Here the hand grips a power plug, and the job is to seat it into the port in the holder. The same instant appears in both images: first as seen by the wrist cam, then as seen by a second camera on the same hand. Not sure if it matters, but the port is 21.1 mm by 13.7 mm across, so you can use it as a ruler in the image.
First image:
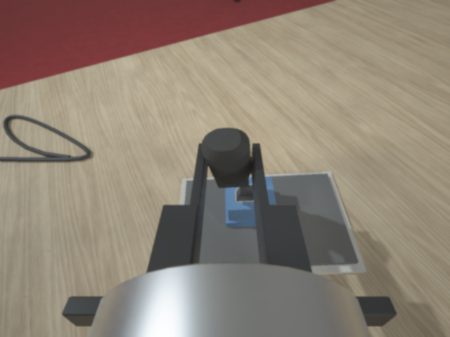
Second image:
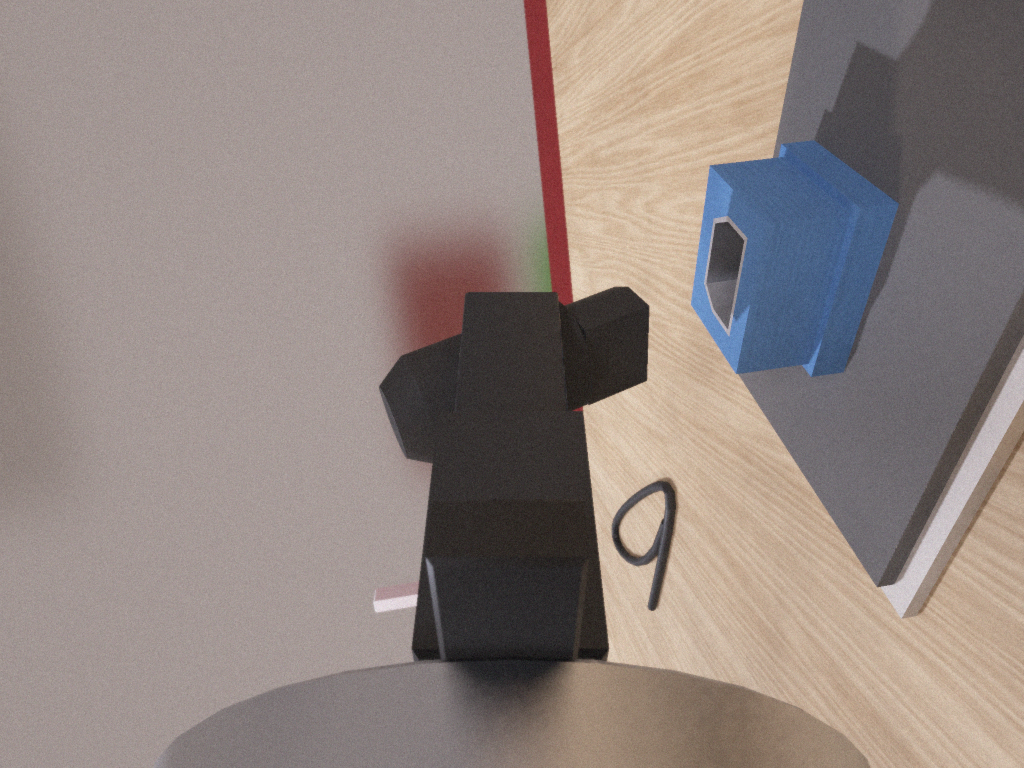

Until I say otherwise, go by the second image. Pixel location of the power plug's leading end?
[632, 328]
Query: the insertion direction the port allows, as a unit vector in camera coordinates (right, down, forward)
[0.99, -0.14, 0.09]
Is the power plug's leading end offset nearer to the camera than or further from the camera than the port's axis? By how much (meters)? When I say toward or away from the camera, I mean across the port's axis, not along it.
0.0071 m further
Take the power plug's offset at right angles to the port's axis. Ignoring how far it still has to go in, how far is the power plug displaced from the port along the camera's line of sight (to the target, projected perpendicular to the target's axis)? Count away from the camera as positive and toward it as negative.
+7.1 mm
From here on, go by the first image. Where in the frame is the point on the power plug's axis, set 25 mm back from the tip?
[230, 163]
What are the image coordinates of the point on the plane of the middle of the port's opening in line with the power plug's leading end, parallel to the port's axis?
[234, 193]
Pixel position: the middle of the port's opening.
[250, 192]
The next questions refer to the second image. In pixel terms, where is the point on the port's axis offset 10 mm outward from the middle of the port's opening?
[676, 276]
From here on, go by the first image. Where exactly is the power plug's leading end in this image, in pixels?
[233, 178]
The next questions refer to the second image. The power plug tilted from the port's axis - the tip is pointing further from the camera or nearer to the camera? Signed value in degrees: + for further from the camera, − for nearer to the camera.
+11
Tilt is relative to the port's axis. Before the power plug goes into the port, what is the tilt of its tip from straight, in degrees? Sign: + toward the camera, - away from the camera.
-11°
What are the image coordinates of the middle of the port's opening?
[722, 270]
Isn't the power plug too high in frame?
No
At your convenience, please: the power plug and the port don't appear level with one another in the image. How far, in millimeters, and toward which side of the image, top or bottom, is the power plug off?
Toward the bottom, 9.7 mm
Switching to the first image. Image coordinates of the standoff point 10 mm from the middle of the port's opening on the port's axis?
[250, 185]
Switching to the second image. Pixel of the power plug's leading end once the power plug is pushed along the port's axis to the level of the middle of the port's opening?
[714, 317]
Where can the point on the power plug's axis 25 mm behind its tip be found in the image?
[529, 368]
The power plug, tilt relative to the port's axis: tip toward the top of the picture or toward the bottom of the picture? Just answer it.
Up
